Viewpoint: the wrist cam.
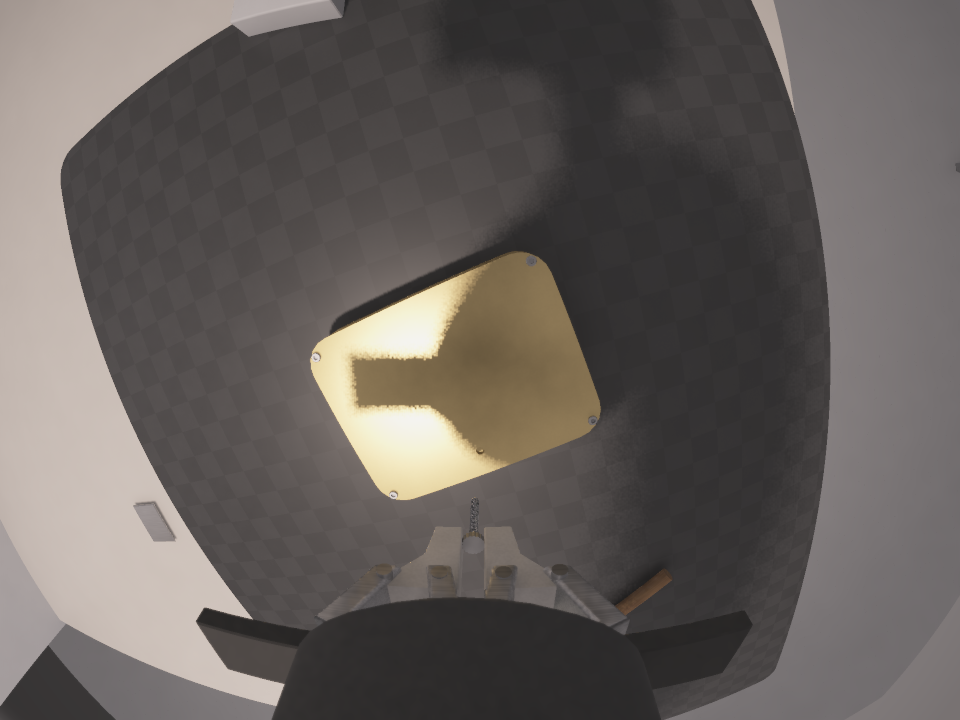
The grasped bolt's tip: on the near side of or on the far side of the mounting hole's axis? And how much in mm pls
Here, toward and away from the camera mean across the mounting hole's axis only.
far side, 2.6 mm

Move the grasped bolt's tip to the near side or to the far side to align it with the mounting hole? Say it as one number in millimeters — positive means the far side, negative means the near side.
-2.6

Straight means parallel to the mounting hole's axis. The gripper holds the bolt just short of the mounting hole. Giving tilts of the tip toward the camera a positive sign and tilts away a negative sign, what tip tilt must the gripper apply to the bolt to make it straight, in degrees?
+3.7°

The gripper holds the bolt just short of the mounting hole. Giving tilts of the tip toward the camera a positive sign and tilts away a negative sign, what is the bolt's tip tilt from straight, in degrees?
-3.7°

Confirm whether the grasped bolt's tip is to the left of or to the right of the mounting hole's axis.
left

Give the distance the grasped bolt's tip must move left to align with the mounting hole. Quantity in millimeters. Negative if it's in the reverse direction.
-1.5
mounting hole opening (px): (480,450)
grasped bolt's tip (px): (475,500)
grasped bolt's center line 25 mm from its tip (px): (473,541)
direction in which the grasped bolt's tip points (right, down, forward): [0.01, -0.21, 0.98]
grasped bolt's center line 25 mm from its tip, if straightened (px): (473,545)
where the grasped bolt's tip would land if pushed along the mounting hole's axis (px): (476,455)
